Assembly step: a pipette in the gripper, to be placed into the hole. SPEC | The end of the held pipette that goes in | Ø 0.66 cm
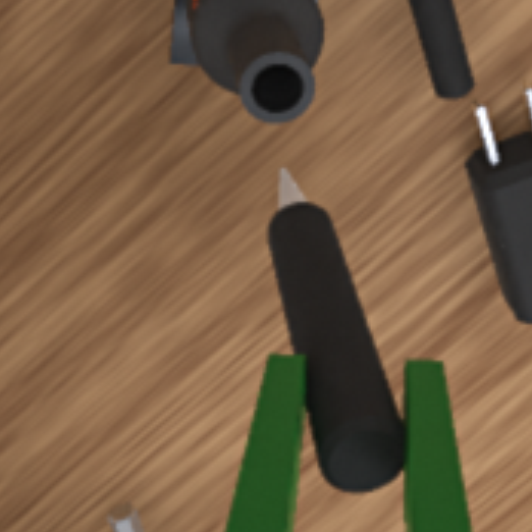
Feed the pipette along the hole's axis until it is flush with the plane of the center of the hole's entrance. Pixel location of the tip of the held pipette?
(264, 112)

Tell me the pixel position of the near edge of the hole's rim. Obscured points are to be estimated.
(270, 65)

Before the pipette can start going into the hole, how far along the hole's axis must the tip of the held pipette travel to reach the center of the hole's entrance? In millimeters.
25.5 mm

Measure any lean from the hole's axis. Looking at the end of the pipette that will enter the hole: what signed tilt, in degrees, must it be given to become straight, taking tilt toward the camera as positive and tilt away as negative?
2°

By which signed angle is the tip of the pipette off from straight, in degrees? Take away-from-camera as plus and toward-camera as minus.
+2°

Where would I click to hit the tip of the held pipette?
(283, 172)

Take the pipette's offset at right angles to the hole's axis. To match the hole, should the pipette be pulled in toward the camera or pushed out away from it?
Pulled in

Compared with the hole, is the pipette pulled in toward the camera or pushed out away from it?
Pushed out

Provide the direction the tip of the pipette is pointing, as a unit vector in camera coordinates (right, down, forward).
[-0.17, -0.37, 0.91]

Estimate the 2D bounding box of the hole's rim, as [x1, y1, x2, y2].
[251, 63, 304, 113]

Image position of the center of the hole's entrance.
(277, 88)

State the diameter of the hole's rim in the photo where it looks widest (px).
53 px

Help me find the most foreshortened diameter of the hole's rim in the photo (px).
49 px

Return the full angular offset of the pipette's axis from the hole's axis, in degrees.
2°
